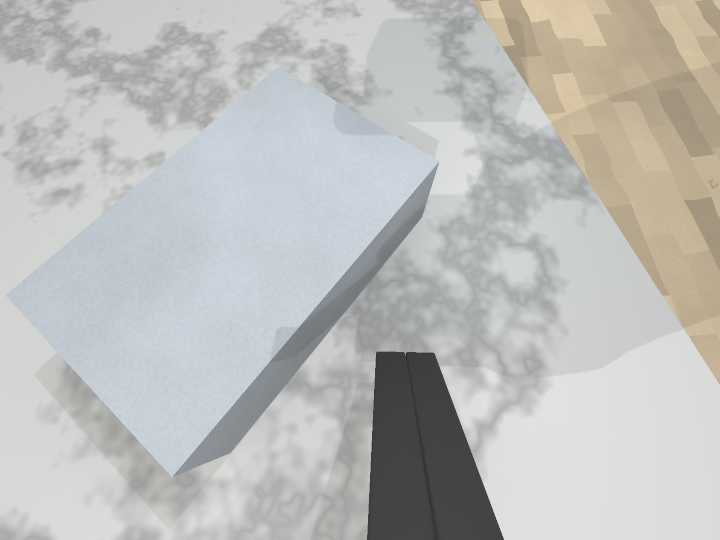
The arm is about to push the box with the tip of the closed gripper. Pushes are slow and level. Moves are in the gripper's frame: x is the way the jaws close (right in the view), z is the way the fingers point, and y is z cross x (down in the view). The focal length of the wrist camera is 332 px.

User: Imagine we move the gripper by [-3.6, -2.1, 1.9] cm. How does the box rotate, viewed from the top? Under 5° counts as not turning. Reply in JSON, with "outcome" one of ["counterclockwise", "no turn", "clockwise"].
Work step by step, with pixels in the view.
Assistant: The push goes from [404, 370] to [279, 269].
In the view, it goes mostly left.
The center of mass is at [255, 248]. Projected to the push's height, it's at [261, 255].
The push's line passes through the center of mass.
Pushing left, through the center of mass, slides it with almost no turn.
Answer: {"outcome": "no turn"}

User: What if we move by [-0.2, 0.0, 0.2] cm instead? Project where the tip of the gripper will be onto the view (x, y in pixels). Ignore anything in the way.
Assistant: [394, 365]

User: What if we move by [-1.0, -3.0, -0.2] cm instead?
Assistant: [366, 267]
